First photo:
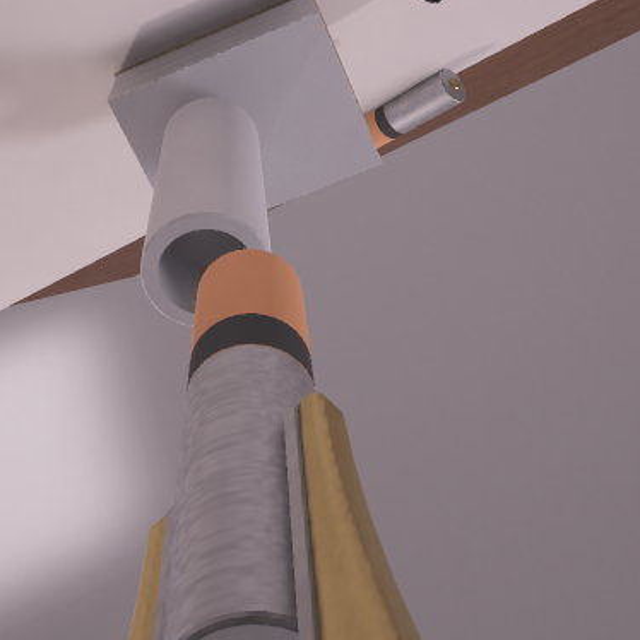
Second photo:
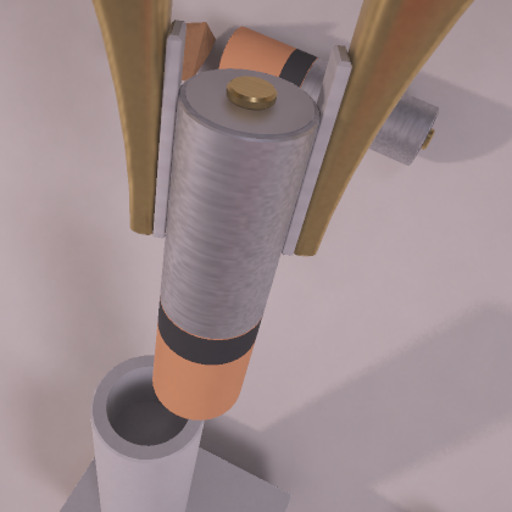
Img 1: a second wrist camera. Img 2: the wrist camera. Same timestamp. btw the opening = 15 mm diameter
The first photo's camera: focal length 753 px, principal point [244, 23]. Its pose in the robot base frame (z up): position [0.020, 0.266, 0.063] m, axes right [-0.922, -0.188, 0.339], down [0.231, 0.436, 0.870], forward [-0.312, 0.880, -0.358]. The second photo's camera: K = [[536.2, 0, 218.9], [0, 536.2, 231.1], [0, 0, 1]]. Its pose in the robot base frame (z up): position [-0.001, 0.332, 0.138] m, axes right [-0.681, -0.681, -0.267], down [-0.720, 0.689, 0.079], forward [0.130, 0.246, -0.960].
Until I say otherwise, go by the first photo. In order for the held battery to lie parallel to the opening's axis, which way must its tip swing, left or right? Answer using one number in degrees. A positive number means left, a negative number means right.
+1.6
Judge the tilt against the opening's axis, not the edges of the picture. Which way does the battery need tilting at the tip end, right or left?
Left
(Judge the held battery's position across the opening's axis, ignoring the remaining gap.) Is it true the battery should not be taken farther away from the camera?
No
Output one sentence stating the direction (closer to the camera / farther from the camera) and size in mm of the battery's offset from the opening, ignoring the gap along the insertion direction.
The battery is 4 mm closer to the camera.
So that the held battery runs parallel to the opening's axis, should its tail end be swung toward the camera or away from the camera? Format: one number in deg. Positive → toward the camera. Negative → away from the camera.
-2.7
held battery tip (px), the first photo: [249, 295]
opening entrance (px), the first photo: [206, 272]
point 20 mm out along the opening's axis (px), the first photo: [203, 364]
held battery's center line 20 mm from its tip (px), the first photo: [251, 399]
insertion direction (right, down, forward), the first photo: [-0.03, -0.27, 0.96]
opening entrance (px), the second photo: [149, 404]
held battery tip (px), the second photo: [197, 380]
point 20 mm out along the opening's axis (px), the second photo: [152, 340]
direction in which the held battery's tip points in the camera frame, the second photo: [-0.13, 0.74, 0.66]
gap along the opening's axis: 12 mm
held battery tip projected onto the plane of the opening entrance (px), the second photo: [191, 415]
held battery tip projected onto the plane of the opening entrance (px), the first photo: [247, 246]
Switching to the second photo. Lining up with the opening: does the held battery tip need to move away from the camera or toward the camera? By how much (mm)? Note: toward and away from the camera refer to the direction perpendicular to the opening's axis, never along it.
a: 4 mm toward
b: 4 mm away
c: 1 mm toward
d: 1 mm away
d
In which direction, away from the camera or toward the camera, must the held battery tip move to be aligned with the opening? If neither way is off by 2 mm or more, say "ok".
ok
